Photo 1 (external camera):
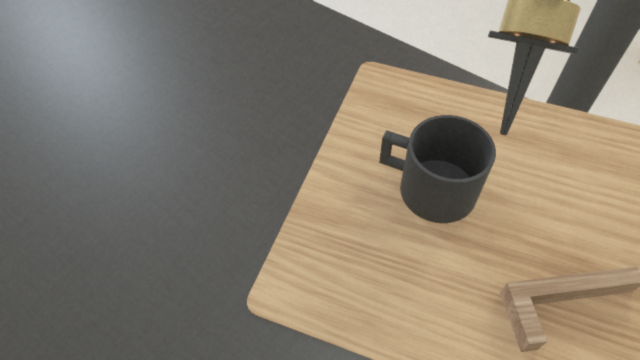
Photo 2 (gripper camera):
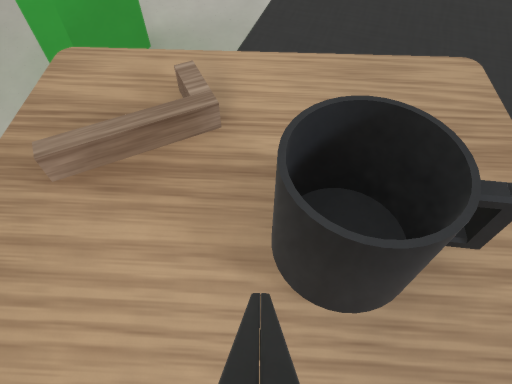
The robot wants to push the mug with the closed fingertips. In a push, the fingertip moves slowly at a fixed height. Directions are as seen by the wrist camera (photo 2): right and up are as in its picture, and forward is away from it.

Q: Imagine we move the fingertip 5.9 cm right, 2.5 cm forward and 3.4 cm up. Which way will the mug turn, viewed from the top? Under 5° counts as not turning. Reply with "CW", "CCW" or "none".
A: CCW
